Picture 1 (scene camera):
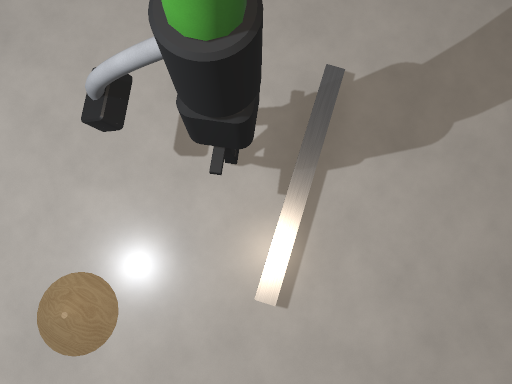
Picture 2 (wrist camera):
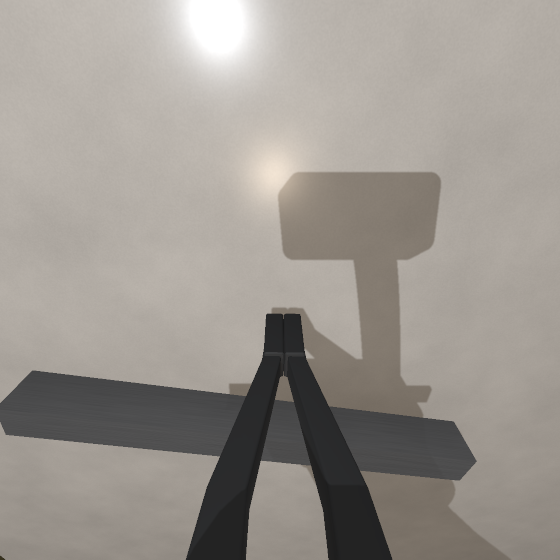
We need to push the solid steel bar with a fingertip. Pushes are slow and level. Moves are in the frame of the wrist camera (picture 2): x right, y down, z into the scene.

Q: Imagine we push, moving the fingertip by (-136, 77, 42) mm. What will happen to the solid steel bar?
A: It slides, and turns counterclockwise by about 15° (seen from above).

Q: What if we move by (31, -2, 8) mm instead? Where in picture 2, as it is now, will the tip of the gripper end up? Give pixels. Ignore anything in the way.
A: (344, 318)
